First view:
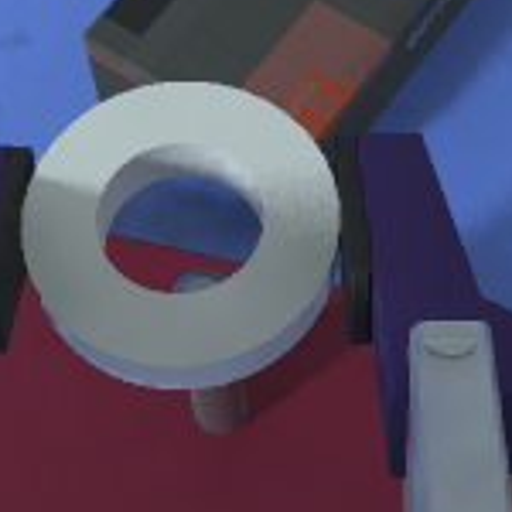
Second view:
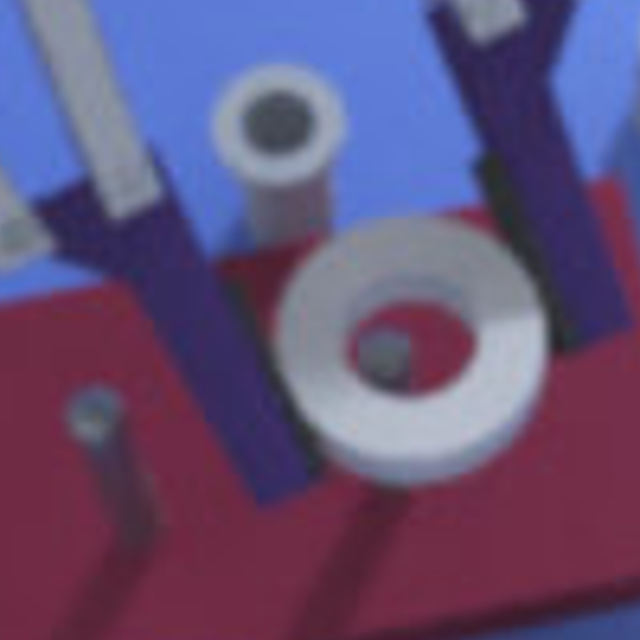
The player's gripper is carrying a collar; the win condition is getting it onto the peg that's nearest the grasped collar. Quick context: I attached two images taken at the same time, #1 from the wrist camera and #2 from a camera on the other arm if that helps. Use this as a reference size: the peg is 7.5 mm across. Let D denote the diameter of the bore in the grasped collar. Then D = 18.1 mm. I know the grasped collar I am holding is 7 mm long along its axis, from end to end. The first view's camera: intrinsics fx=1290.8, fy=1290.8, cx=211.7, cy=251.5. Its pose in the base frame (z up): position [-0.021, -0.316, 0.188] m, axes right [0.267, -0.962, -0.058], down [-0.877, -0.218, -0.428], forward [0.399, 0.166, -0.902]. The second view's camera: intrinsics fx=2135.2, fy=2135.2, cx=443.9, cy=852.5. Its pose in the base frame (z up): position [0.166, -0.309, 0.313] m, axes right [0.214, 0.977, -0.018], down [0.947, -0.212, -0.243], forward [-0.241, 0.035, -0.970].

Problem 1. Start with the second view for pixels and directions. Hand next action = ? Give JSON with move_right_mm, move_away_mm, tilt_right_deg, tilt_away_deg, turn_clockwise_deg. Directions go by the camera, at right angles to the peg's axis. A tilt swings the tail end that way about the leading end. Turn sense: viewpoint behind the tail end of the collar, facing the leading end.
{"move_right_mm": -3.5, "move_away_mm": 3.7, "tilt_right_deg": 0, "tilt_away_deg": 0, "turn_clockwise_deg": 0}
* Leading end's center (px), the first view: (184, 246)
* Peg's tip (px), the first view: (201, 293)
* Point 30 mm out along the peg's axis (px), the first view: (180, 162)
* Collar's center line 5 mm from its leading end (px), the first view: (181, 226)
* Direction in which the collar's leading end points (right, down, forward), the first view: [0.05, 0.43, 0.90]
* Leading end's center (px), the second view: (412, 362)
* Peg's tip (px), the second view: (384, 347)
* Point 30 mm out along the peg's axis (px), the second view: (372, 228)
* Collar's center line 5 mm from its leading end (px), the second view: (410, 344)
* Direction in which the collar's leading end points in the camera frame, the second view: [0.02, 0.24, 0.97]
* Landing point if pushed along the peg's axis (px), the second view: (412, 370)
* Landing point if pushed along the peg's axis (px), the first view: (186, 256)
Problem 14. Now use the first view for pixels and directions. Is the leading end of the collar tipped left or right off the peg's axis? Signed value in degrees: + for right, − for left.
0
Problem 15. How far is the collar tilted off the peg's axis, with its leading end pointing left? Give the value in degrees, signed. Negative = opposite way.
0
